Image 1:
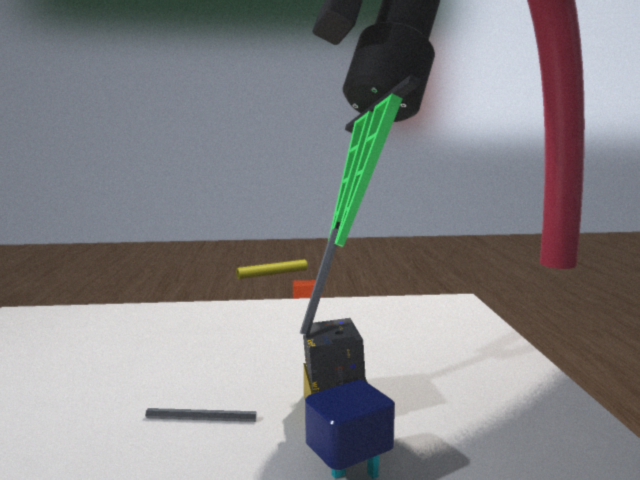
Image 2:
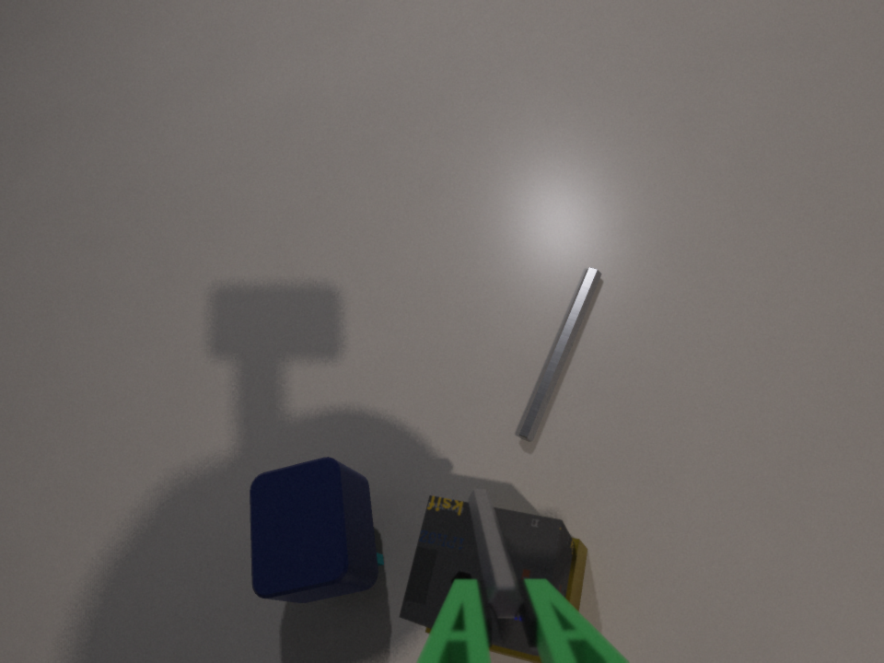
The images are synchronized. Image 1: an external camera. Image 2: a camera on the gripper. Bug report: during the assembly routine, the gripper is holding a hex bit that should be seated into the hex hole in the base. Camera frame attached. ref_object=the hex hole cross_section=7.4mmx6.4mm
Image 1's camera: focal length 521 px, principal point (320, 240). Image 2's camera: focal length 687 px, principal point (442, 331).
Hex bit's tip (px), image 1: (303, 335)
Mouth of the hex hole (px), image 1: (339, 332)
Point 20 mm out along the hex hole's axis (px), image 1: (337, 306)
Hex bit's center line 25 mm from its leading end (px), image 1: (314, 301)
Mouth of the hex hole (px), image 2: (462, 583)
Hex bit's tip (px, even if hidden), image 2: (479, 498)
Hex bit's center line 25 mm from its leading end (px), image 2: (485, 521)
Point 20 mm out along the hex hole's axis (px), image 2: (444, 571)
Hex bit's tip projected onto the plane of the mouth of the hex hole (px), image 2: (480, 500)
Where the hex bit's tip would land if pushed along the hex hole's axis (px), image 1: (304, 337)
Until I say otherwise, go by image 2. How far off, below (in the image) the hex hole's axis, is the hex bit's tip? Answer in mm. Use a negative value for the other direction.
-25
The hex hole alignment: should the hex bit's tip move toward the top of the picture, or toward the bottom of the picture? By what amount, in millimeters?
25 mm down
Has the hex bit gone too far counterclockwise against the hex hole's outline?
Yes
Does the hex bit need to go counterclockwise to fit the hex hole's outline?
No
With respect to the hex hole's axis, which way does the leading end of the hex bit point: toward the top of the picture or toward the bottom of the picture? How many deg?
30° up
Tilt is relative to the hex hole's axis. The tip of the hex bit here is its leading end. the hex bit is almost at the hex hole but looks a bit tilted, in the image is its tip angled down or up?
its tip is angled up.
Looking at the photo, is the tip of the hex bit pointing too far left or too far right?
It's pointing too far left.
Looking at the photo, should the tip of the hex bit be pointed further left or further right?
It should be pointed further right.
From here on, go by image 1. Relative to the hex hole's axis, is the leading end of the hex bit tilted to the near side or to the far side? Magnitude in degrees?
26° to the near side
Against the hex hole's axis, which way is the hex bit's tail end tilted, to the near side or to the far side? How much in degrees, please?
26° to the far side
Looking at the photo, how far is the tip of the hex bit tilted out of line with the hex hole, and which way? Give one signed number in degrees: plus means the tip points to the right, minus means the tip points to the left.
-22°
